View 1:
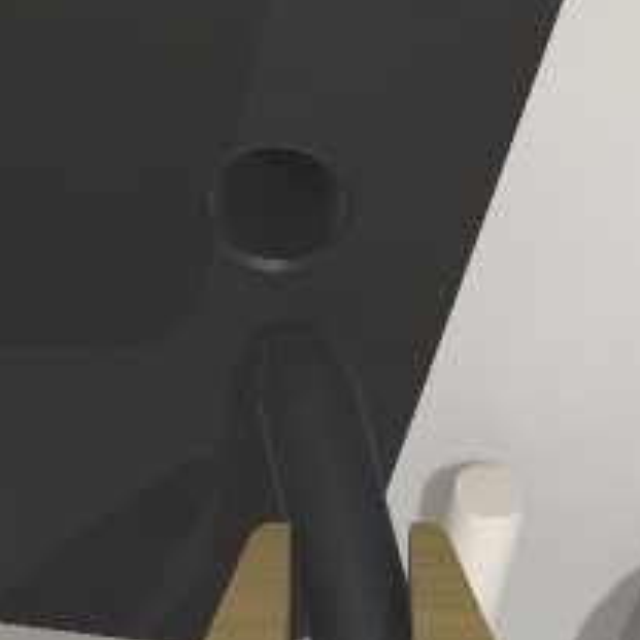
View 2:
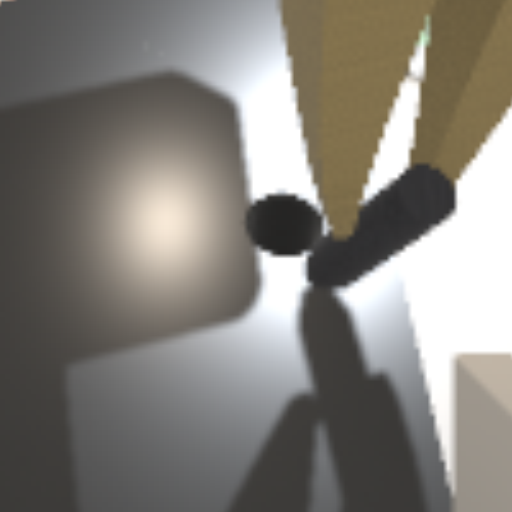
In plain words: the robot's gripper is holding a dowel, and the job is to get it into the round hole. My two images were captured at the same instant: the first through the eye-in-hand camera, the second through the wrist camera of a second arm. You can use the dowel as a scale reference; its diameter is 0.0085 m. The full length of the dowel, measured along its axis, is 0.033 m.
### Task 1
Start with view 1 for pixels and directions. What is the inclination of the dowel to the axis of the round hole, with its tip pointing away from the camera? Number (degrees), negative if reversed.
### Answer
-19
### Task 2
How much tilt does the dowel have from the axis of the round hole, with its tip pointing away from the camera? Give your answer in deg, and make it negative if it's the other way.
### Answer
-19
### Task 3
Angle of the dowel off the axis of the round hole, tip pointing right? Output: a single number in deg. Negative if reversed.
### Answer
-14
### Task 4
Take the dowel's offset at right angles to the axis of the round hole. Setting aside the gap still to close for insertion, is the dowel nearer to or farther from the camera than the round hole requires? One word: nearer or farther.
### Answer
farther
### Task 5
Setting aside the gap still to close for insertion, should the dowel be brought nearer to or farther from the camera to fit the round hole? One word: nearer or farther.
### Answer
nearer
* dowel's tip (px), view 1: [295, 342]
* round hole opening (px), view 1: [277, 210]
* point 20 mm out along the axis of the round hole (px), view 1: [267, 383]
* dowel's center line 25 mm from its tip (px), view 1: [360, 617]
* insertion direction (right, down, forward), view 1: [0.00, -0.75, 0.66]
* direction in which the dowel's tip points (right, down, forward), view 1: [-0.22, -0.91, 0.37]
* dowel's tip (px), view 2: [320, 272]
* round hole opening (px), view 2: [284, 224]
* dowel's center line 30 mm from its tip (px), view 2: [415, 202]
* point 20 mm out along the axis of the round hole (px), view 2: [296, 143]
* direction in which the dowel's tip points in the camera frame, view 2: [-0.28, 0.36, 0.89]
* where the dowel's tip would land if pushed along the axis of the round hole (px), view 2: [318, 282]
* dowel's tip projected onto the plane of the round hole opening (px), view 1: [296, 321]
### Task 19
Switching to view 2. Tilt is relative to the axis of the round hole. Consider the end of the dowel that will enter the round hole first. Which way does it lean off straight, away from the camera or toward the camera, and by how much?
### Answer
Away from the camera, 11°
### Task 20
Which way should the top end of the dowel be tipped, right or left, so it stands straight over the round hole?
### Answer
It should be tipped left.
